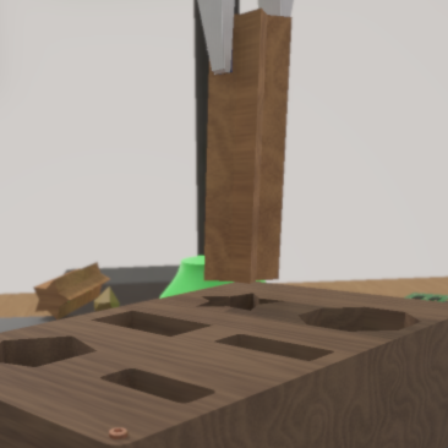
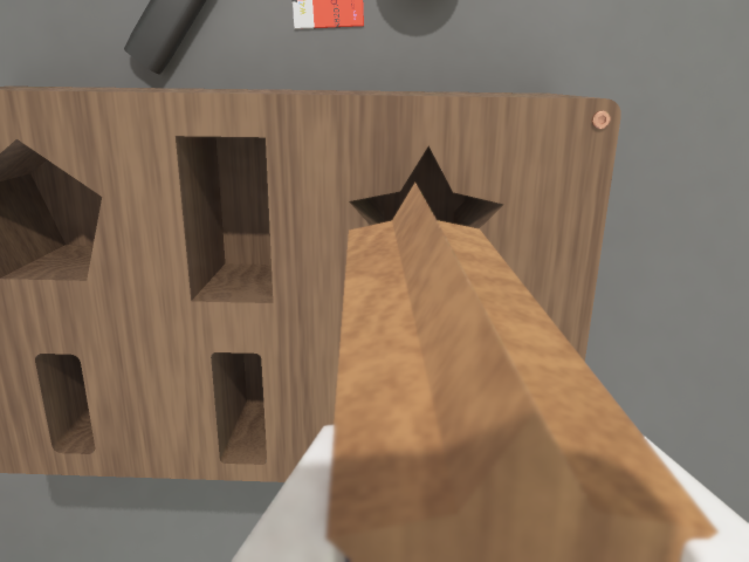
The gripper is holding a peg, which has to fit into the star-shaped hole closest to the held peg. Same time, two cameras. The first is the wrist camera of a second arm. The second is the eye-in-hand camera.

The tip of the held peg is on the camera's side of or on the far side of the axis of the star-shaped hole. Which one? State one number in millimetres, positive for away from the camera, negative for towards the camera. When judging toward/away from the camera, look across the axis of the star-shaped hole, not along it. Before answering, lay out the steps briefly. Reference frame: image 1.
Image 1: tip at x=238, y=278, star-shaped hole at x=236, y=301
Image 2: tip at x=413, y=250, star-shaped hole at x=425, y=227
Let g be the gap along the axis, d the offset away from image 1's camera, and s the offset to the right in image 1
s ≈ 0.6 mm
In image 1 it looks 10.6 mm out along the axis: 0.98 g + 0.19 d = 10.6
In image 2 it looks -4.4 mm across the axis (right is positive): 0.91 d + 0.41 s = -4.4
Solving: g = 11.8 mm, d = -5.1 mm
Answer: -5.1

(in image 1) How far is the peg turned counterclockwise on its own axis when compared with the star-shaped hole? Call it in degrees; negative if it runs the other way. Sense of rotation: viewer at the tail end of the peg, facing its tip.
1

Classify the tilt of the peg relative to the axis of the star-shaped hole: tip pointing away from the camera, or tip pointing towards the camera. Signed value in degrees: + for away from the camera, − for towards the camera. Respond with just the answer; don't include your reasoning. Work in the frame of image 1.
-2

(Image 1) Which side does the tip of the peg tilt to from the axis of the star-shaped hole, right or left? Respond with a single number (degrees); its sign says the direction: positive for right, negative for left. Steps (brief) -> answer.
Tip at x=238, y=278
50 mm back along its center line: x=242, y=169
If it were straight, that would be at x=238, y=169
The difference has a component of 3.6 px right
At about 2.23 px/mm, that's 3.6 / 2.23 = 1.6 mm
Its tail end leans asin(1.6 / 50) = 2° that way, so its tip points left
Answer: -2
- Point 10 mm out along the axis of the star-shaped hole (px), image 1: x=236, y=280
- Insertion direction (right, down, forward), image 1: [0.04, 0.96, 0.27]
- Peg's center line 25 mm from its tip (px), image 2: x=423, y=279
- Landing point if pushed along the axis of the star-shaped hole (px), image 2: x=412, y=239
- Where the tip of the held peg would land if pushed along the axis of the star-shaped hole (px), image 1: x=237, y=303
